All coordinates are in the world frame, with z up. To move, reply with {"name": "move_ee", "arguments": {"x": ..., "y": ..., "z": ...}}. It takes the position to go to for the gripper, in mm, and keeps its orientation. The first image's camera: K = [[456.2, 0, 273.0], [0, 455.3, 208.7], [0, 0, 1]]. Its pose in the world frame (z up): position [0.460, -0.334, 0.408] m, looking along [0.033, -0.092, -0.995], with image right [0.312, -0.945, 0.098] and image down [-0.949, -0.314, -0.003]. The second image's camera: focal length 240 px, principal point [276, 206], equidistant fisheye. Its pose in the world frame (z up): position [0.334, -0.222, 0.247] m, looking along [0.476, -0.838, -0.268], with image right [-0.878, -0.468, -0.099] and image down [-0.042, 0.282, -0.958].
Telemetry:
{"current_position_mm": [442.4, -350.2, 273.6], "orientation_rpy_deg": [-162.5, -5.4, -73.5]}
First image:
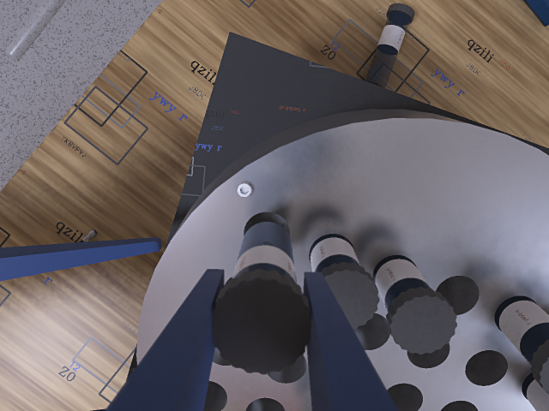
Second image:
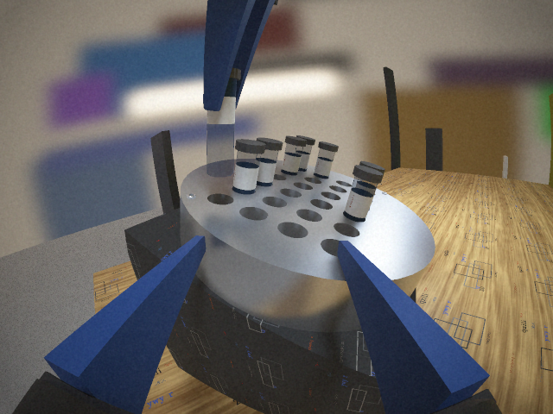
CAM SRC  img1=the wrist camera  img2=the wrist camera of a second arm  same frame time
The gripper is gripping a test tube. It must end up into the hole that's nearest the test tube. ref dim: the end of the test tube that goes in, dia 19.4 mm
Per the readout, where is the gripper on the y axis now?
-350.2 mm

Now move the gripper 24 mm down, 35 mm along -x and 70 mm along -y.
{"name": "move_ee", "arguments": {"x": 407.4, "y": -420.2, "z": 249.6}}

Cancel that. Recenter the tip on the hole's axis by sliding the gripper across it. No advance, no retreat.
{"name": "move_ee", "arguments": {"x": 440.1, "y": -350.6, "z": 272.8}}
